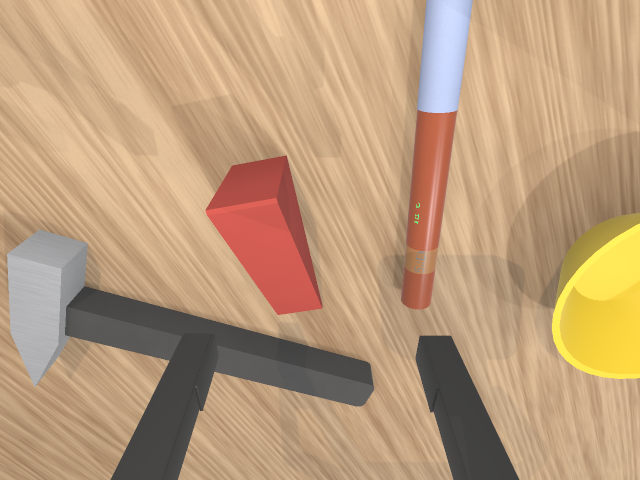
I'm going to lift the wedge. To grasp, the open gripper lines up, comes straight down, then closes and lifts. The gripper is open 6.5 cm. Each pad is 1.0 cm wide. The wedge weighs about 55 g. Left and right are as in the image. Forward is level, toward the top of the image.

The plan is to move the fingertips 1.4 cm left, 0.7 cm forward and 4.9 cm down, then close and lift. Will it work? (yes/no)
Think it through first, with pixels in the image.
Open fingertips: [208, 249] and [360, 250]
Their height above the table: 3.2 cm
Way in: clear.
The fingers overlap it by 0.6 cm from their tips.
Width at the pads: 2.6 cm
Once gripped, the pads press on it about 10° from head-on.
Weight: about 55 g
Center of mass: [272, 236], 0.4 cm horizontally from the middle of where it's gripped
The pads can hold that.
Answer: yes

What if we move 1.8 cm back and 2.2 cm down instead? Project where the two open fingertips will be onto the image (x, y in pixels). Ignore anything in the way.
[235, 337] and [399, 339]

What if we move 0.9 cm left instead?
[190, 345] and [390, 347]

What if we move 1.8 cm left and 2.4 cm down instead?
[184, 298] and [356, 300]

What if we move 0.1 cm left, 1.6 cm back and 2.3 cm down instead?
[232, 332] and [396, 333]

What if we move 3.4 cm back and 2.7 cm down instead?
[242, 358] and [393, 359]

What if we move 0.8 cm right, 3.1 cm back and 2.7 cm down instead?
[259, 352] and [411, 353]

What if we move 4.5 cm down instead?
[241, 267] and [394, 268]
